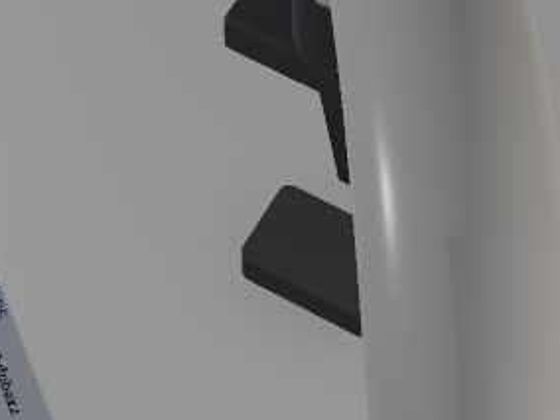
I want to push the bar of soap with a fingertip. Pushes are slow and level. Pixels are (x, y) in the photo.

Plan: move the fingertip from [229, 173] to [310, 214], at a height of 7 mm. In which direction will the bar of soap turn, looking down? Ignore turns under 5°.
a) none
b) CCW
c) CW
c

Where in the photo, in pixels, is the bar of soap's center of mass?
[325, 260]

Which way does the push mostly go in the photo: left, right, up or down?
right
